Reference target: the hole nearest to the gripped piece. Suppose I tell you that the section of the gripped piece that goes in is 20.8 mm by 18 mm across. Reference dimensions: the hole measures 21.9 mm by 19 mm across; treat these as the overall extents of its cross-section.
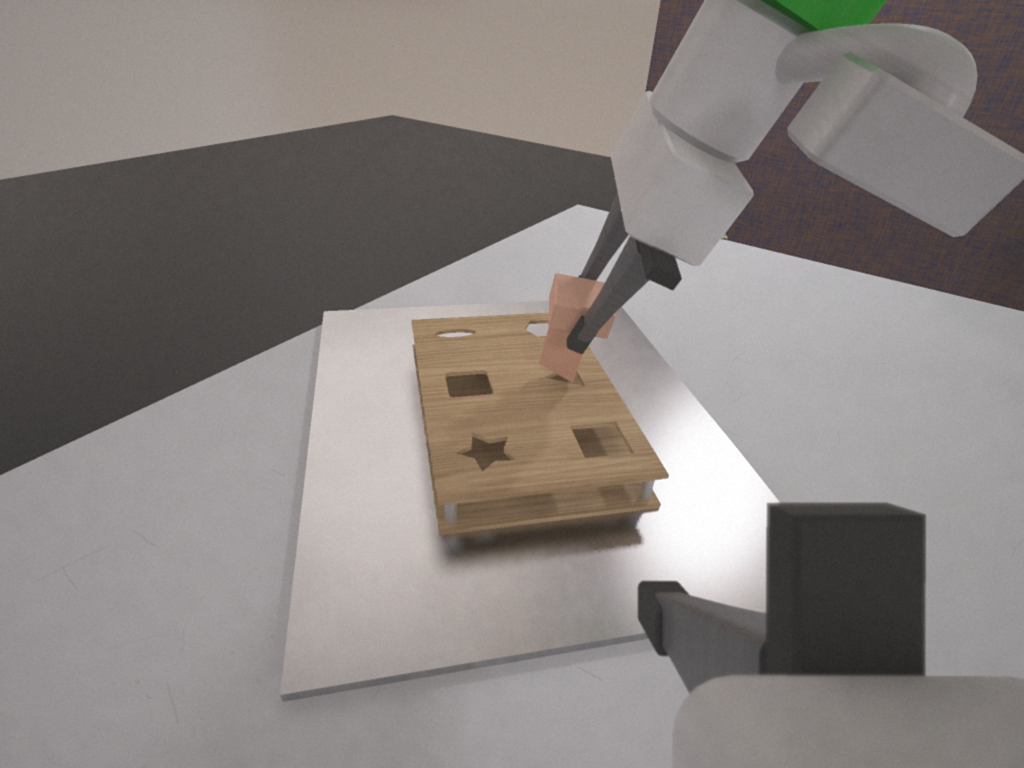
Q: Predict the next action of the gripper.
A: Swing the gripped piece's upper end 8.1° left and 5.3° farther from the camera, pivoting on its leading end. Twist it 15.1° counterclockwise, as seen from its upper end. Move the gripped piece 3.7 mm right and 1.2 mm farther from the camera. Then push it straight in.
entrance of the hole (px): [567, 375]
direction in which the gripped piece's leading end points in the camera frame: [-0.17, 0.74, 0.65]
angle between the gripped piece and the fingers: 14.0°
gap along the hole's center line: 5.0 mm
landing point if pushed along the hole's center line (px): [560, 376]
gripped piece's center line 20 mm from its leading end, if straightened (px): [565, 334]
